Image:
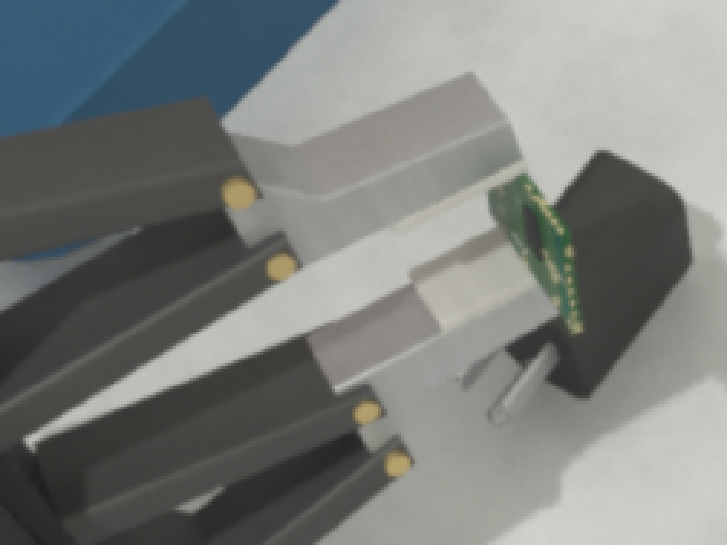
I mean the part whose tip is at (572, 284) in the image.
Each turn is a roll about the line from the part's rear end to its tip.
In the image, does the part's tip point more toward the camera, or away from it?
Toward

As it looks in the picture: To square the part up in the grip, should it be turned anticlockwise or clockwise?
Anticlockwise

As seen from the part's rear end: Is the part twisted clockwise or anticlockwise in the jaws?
Anticlockwise

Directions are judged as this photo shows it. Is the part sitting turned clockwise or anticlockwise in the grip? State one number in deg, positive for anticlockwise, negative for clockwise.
-12
